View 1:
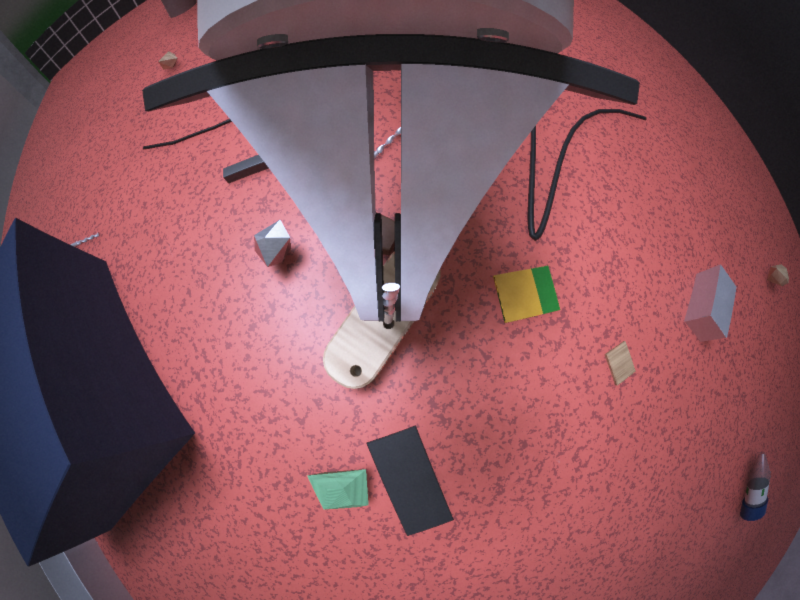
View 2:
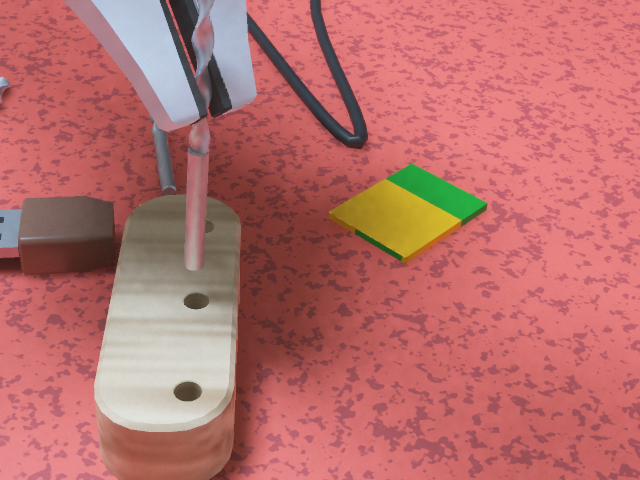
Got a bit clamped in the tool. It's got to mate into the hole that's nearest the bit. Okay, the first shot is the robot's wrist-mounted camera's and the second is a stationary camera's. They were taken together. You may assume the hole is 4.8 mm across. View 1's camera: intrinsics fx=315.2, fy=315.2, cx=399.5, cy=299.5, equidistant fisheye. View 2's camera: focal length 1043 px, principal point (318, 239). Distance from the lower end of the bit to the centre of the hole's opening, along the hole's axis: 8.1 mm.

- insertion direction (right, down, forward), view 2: [-0.06, 0.80, 0.60]
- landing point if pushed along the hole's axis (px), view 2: (194, 298)
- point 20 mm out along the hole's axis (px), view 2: (194, 215)
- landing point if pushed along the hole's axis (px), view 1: (388, 322)
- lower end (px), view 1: (387, 319)
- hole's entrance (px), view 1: (388, 323)
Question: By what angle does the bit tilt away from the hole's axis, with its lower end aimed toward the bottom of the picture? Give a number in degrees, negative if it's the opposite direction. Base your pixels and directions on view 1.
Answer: -1.4
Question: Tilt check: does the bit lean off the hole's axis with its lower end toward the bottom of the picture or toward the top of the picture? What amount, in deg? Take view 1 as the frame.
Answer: up, 1.4 degrees
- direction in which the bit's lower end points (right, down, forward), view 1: [-0.05, 0.18, 0.98]
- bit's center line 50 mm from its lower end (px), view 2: (203, 19)
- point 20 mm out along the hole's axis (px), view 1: (387, 316)
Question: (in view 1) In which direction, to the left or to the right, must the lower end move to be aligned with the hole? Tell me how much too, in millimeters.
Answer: right, 0.1 mm
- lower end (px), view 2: (193, 266)
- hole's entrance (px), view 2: (196, 300)
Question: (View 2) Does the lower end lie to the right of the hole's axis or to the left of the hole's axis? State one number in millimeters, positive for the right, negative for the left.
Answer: -0.3
